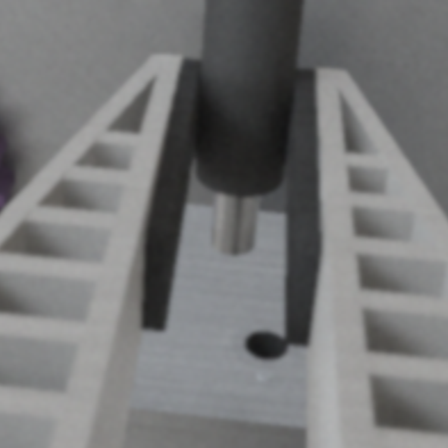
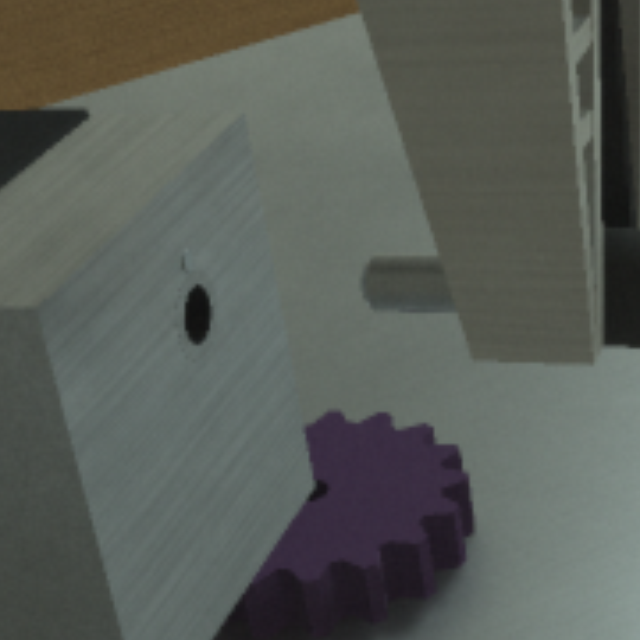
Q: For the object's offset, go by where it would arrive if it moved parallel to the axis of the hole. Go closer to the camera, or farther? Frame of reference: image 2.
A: Closer.
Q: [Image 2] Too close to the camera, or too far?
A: Too far.
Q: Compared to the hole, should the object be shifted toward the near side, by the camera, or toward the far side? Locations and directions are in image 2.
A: Toward the near side, 4.4 mm.
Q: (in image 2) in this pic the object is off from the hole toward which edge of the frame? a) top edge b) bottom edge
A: a
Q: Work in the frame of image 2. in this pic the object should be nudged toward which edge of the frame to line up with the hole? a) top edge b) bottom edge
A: b
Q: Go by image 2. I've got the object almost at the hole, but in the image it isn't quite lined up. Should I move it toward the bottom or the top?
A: bottom
